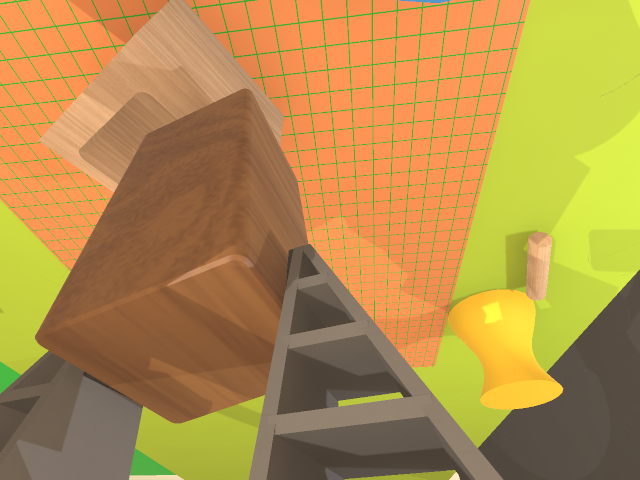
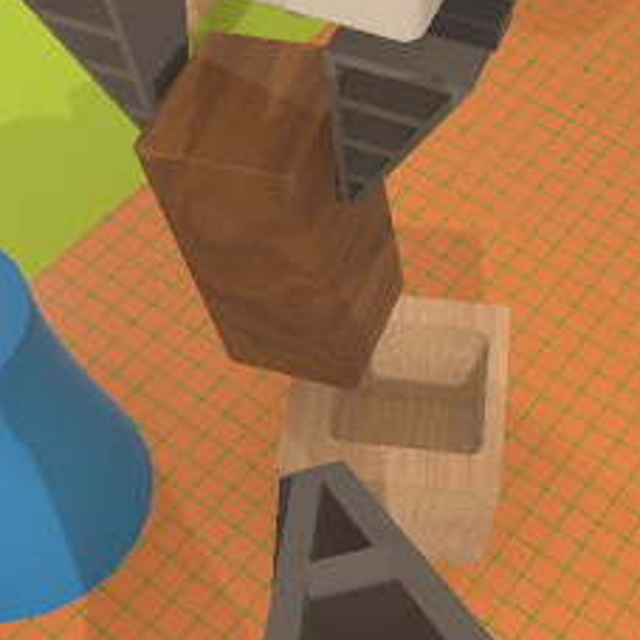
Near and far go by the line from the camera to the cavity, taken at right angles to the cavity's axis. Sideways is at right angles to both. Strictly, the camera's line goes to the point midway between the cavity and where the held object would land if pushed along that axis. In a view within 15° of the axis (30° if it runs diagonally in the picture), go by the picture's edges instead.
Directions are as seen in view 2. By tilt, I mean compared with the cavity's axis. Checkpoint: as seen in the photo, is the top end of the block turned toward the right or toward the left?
left
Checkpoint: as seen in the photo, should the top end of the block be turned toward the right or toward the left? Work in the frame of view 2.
right
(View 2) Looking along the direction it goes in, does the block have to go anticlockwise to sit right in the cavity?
Yes
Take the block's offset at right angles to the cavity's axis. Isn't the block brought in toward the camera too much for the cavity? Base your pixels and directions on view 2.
No
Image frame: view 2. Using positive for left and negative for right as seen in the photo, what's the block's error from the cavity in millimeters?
+29 mm
